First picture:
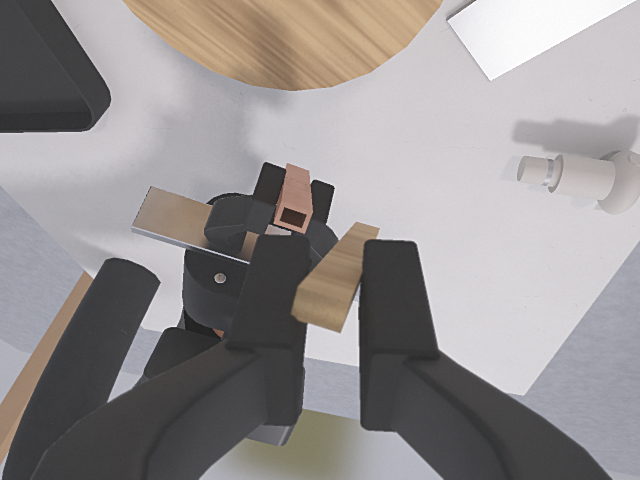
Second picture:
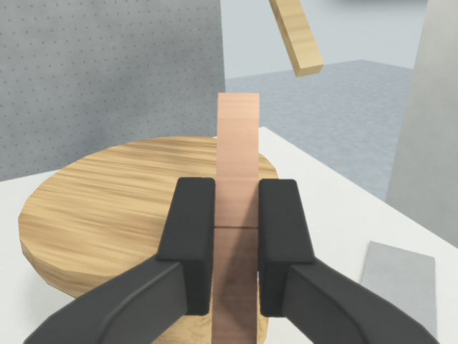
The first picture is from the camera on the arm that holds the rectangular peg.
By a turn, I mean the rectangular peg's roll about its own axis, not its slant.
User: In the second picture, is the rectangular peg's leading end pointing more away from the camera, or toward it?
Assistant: toward
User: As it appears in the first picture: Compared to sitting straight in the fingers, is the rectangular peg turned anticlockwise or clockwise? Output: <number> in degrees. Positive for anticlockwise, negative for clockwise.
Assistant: -12
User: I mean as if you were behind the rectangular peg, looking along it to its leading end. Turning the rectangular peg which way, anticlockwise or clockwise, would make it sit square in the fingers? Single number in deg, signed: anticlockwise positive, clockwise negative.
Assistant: 12
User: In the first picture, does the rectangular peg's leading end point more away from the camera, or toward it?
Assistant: away
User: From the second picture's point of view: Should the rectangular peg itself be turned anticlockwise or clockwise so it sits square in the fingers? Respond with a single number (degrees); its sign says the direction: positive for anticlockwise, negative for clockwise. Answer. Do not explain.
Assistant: -12
